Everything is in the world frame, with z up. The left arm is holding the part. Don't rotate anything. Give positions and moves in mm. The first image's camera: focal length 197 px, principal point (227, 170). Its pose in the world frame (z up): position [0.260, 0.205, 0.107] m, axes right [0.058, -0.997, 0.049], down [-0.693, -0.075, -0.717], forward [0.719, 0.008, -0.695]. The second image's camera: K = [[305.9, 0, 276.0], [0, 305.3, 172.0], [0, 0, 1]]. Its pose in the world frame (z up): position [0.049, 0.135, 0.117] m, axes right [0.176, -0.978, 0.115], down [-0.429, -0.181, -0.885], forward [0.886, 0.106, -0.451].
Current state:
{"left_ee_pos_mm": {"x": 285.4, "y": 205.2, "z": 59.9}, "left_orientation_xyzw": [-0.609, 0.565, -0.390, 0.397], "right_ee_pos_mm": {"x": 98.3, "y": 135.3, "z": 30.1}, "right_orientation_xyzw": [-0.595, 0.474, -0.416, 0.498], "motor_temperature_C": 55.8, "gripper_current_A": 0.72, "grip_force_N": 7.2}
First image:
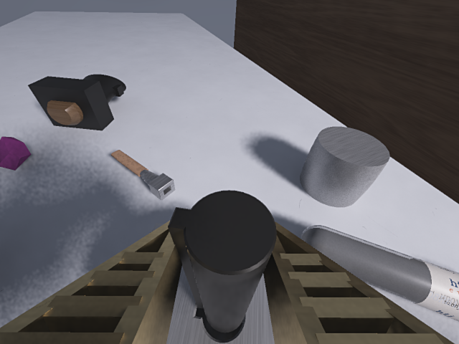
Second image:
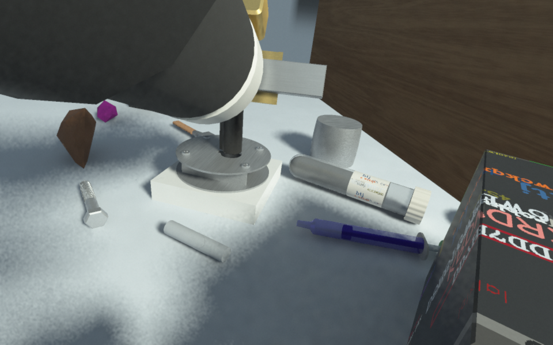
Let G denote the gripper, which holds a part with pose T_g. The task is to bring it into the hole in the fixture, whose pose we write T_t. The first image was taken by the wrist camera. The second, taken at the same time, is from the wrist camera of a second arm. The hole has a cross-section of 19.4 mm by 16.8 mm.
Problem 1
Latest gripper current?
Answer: 0.72 A
